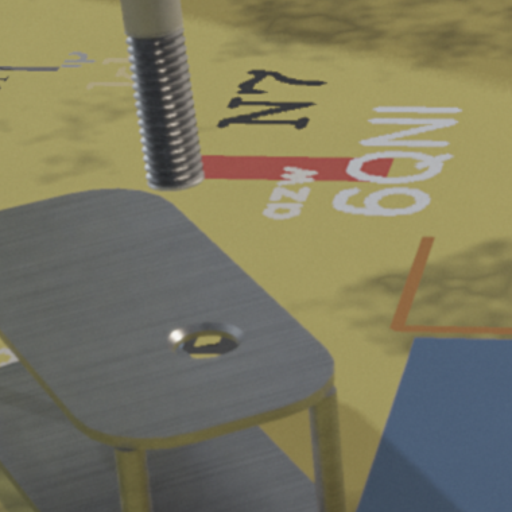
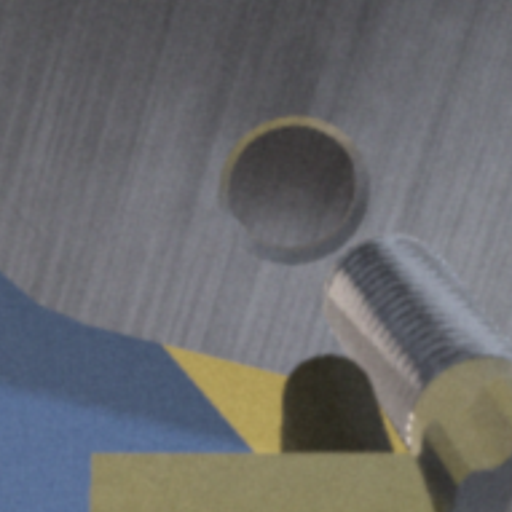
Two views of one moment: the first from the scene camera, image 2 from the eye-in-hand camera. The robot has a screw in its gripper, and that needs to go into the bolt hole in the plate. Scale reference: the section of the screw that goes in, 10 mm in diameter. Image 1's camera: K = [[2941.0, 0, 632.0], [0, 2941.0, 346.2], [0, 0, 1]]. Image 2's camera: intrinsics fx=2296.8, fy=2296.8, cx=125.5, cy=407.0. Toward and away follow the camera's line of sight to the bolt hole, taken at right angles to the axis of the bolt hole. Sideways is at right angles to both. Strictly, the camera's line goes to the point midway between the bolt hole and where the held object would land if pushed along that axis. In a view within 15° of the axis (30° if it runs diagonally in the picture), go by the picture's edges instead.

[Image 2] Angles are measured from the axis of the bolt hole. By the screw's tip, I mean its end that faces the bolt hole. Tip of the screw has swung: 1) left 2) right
1
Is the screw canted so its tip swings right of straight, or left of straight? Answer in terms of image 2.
Left
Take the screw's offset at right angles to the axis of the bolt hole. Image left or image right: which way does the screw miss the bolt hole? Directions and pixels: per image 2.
Image right
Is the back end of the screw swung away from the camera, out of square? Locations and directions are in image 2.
Yes
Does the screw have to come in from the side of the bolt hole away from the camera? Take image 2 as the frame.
Yes
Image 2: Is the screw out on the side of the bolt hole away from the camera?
Yes
